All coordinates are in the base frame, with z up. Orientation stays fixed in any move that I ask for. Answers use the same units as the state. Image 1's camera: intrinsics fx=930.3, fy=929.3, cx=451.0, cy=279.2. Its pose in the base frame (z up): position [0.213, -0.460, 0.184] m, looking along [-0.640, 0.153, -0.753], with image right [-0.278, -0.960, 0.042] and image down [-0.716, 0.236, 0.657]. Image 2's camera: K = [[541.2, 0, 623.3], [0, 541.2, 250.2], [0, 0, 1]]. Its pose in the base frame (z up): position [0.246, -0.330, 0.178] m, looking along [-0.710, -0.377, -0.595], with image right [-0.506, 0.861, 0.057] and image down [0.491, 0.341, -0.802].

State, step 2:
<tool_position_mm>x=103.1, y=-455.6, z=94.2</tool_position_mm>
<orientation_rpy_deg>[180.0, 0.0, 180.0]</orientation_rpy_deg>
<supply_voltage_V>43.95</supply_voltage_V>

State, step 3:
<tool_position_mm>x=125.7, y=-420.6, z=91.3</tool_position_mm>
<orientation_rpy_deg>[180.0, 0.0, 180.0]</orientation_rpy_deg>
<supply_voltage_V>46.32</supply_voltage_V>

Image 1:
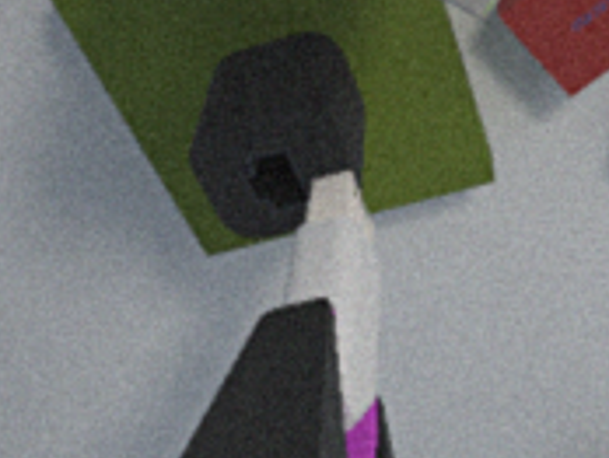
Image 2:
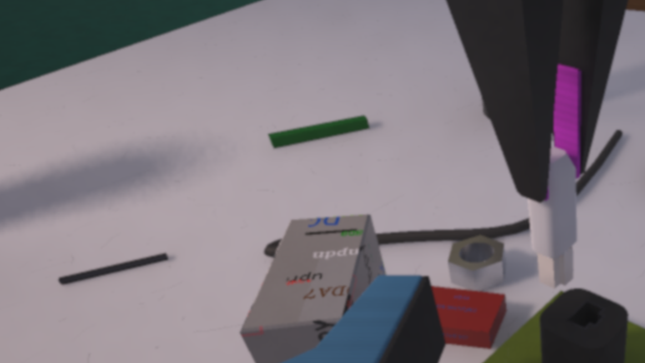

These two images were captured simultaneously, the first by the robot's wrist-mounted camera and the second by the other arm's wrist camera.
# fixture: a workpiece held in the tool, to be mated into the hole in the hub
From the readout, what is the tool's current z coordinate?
91.3
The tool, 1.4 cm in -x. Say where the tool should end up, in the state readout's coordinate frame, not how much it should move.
x=111.7, y=-420.6, z=91.3
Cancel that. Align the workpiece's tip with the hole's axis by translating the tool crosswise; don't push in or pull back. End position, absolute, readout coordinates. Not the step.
x=126.1, y=-407.6, z=91.3
